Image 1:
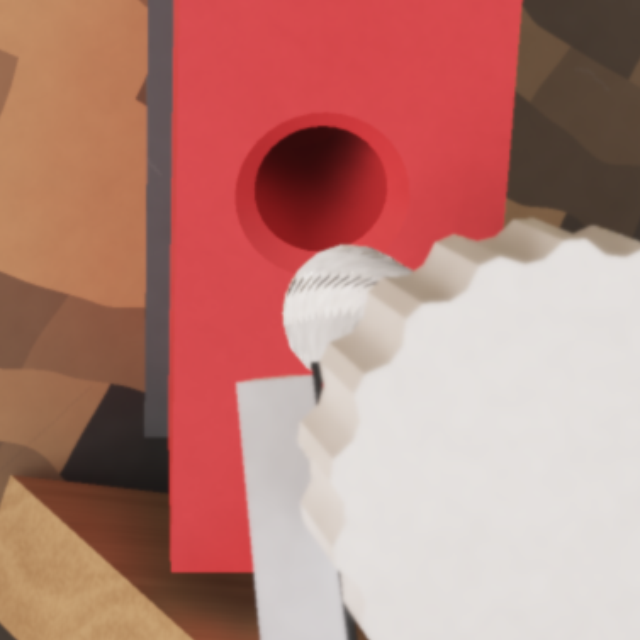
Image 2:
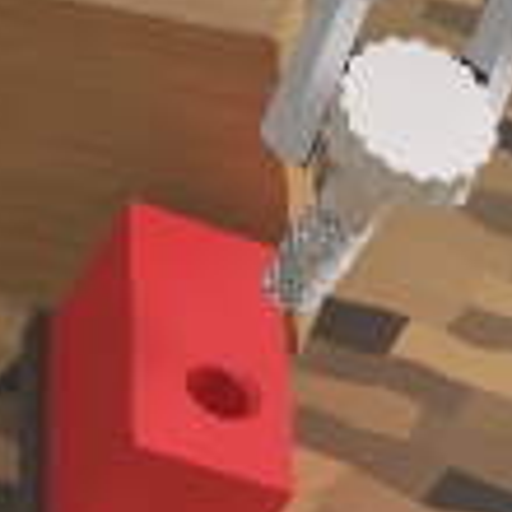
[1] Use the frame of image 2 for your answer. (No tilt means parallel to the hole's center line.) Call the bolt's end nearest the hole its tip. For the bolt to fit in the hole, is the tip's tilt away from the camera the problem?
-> Yes
